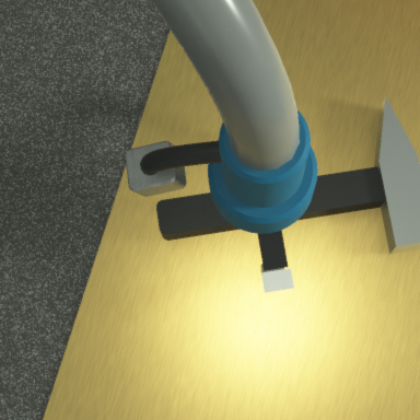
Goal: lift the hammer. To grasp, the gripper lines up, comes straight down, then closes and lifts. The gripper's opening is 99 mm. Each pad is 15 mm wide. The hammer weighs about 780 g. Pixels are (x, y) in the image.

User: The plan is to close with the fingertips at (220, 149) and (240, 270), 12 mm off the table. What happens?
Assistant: It swings in the fingers, since they grip too far from its center of mass.
